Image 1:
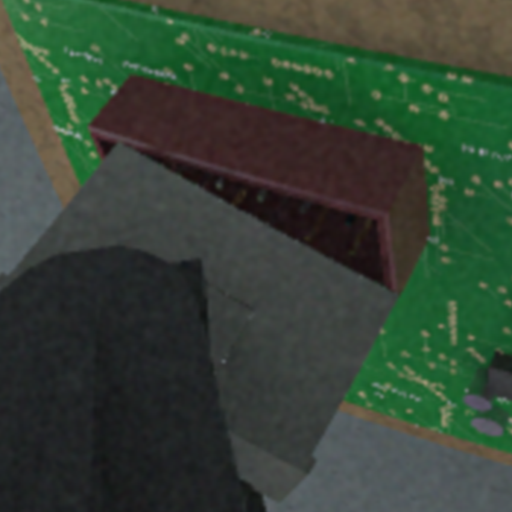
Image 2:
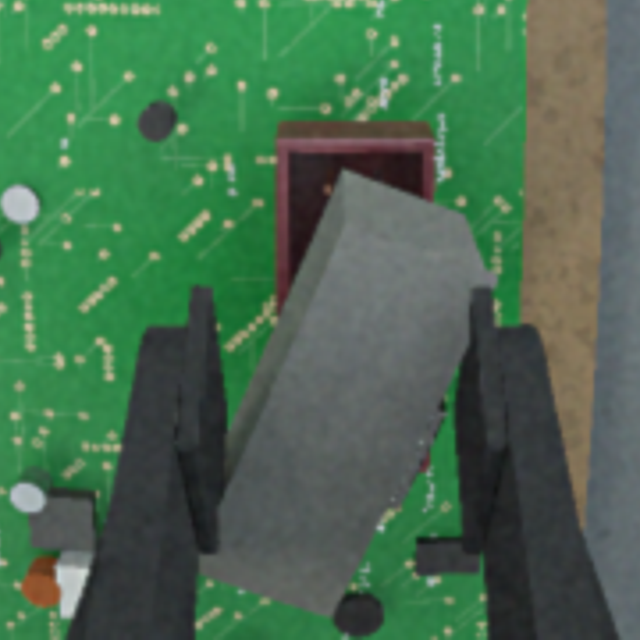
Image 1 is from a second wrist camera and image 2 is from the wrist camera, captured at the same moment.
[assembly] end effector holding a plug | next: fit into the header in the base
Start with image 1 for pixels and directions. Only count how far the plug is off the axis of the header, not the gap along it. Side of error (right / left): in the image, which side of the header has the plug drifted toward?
Right

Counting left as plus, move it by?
3 mm

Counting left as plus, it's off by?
-3 mm

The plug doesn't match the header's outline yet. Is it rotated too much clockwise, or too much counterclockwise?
It's rotated too much clockwise.

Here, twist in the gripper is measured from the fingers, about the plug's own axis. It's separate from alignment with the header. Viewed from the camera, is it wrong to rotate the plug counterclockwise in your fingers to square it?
No

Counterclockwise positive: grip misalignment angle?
-22°

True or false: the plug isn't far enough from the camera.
False

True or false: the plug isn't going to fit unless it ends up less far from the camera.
True

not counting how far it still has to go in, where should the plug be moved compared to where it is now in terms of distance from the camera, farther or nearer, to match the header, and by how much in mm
nearer, 1 mm
